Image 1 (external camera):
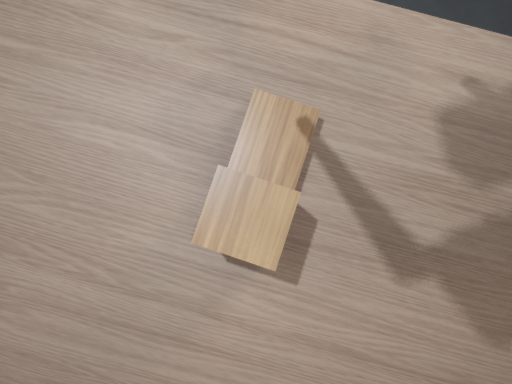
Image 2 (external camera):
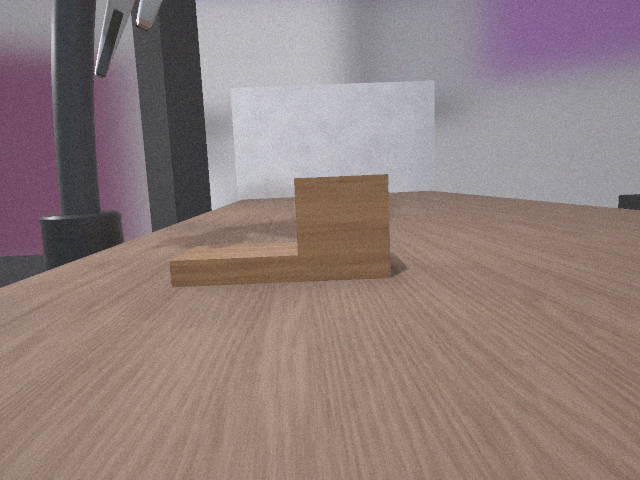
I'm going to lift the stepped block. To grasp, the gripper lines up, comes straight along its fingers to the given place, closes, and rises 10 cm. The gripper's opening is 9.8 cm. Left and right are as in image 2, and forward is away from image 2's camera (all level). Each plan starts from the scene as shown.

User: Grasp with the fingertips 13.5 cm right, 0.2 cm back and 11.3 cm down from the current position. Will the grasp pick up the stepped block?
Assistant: No.

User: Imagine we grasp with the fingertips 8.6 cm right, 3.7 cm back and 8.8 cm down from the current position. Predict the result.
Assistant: It slips out as the fingers close.

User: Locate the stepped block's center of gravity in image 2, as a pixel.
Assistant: [314, 234]

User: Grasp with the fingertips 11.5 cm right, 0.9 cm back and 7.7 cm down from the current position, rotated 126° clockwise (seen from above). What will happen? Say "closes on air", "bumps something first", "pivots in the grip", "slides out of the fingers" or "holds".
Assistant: holds

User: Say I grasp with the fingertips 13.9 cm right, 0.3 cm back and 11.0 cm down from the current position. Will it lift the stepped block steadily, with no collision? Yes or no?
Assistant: No

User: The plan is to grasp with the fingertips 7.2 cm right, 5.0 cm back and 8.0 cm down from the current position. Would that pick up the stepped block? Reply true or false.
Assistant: false

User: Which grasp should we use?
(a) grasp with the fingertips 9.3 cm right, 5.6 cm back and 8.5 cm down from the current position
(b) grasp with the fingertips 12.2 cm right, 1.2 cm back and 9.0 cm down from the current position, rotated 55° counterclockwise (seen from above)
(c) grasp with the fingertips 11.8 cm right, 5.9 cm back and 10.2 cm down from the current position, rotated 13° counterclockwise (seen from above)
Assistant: (b)
